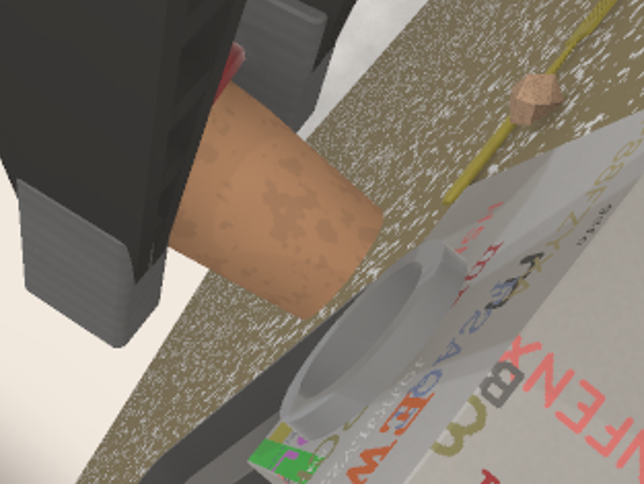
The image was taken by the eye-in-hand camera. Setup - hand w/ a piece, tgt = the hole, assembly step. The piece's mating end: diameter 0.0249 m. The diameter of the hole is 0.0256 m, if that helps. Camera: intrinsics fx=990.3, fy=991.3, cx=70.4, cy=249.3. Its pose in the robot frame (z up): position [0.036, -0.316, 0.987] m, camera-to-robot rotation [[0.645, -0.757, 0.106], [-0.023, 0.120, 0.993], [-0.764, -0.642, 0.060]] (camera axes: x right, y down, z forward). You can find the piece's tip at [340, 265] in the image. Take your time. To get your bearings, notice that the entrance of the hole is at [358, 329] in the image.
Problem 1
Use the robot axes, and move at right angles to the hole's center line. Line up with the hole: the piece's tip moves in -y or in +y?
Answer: -y
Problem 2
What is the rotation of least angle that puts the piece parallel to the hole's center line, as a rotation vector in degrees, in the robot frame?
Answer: [-2, 5, 0]
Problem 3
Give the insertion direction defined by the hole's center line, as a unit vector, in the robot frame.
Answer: [0.00, 0.00, -1.00]
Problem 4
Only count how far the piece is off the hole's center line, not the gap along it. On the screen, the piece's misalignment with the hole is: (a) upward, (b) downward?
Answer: (a) upward
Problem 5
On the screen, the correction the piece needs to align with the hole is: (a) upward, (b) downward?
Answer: (b) downward
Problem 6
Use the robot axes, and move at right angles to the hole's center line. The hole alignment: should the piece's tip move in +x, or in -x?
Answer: -x
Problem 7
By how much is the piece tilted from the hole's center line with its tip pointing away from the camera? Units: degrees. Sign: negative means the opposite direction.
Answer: +3
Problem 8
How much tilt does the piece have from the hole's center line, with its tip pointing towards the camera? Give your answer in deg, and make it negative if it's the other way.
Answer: -3
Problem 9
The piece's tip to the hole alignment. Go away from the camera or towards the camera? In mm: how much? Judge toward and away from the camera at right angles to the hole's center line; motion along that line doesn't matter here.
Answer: 5.0 mm towards
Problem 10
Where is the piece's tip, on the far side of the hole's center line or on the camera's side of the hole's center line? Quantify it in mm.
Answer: 5.0 mm to the far side
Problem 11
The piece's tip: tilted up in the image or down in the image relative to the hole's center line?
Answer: Up
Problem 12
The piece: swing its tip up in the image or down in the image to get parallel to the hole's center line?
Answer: Down
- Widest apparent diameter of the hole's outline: 181 px
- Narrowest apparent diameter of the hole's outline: 38 px
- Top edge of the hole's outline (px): [419, 261]
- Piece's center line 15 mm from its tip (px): [257, 206]
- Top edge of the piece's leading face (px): [381, 210]
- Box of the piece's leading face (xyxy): [299, 210, 384, 319]
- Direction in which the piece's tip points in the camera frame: [0.82, 0.58, -0.02]
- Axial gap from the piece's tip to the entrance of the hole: 7.2 mm
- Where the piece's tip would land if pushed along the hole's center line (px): [378, 296]
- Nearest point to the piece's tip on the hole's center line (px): [319, 297]
